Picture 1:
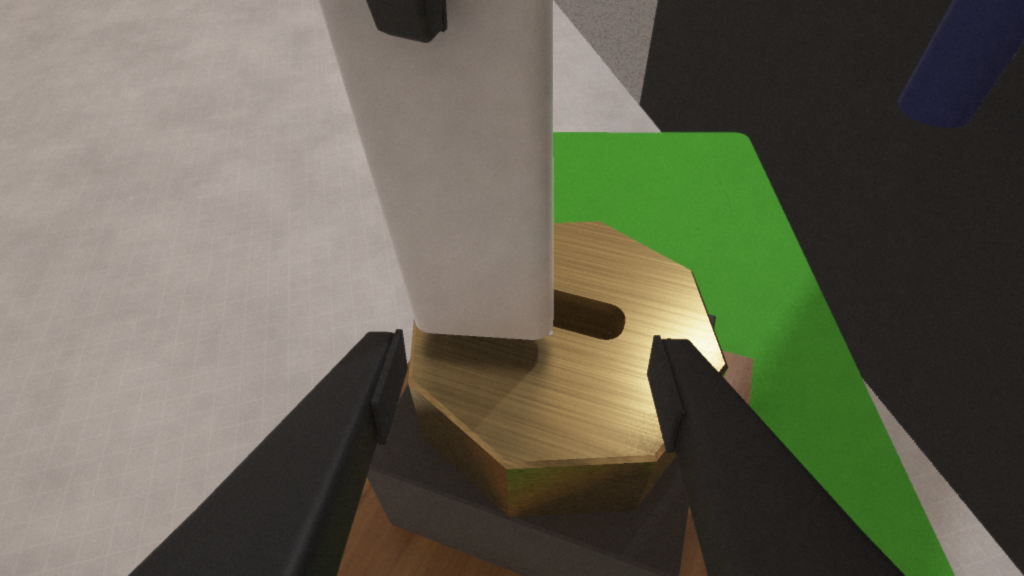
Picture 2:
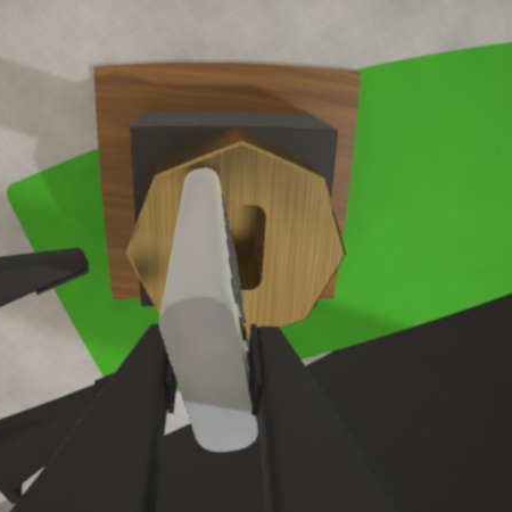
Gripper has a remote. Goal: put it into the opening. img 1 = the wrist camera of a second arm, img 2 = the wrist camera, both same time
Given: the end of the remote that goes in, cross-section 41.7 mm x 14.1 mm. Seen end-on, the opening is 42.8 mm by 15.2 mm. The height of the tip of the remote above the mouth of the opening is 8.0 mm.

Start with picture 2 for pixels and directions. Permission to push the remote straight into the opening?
Not yet. Swing the remote's back end 3° away from the viewer, pivoting on its tip. Twist it 13° clockwise, as seen from its back end. Move the remote 14 mm to the right and 21 mm away from the viewer. Then push it straight in.
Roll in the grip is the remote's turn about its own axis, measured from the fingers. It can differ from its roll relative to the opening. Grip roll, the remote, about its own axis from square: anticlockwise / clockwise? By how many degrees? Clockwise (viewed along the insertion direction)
anticlockwise, 13°
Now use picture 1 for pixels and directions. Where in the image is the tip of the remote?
(483,318)
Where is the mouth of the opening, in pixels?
(559,308)
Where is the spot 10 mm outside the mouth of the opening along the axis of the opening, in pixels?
(560,288)
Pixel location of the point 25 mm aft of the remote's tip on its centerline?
(475,259)
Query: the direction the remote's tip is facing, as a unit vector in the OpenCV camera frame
[0.06, 0.67, 0.74]
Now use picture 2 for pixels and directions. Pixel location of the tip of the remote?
(209,216)
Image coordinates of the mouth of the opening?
(247,249)
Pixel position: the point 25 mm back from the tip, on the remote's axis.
(210,237)
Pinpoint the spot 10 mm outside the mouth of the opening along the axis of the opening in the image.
(249,259)
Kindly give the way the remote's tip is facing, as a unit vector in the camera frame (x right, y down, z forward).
[0.01, -0.46, 0.89]
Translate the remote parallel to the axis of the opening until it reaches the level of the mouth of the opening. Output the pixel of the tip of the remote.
(209,209)
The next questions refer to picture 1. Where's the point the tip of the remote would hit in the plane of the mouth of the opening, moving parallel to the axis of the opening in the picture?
(485,334)
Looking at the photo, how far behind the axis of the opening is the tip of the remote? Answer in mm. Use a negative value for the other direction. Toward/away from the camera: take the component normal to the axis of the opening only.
-10
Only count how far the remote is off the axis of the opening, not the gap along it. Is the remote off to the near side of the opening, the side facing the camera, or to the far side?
near
